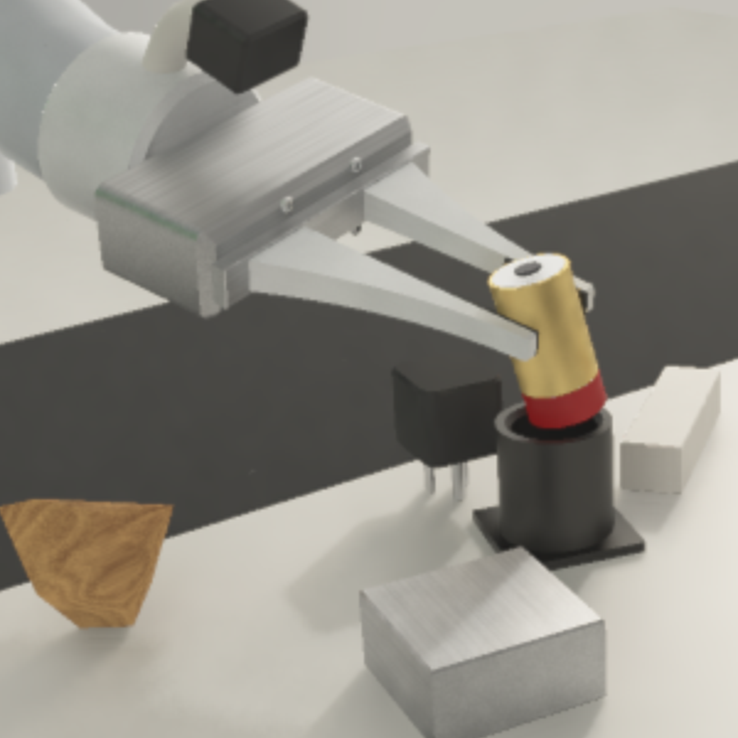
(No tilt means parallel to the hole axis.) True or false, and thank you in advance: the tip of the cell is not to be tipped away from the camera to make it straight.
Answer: True
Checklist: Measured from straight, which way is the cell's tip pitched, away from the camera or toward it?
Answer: The tip is pitched 3° away from the camera.
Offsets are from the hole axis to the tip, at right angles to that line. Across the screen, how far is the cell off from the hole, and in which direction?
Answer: 5 mm to the right
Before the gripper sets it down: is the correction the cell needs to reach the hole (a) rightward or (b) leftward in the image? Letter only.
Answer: b
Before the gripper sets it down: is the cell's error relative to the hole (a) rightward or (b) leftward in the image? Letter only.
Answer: a
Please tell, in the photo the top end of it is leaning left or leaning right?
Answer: left
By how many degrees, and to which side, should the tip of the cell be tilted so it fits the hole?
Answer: 13° to the left
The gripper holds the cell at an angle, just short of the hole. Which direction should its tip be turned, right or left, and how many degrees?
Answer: Left, 13 degrees
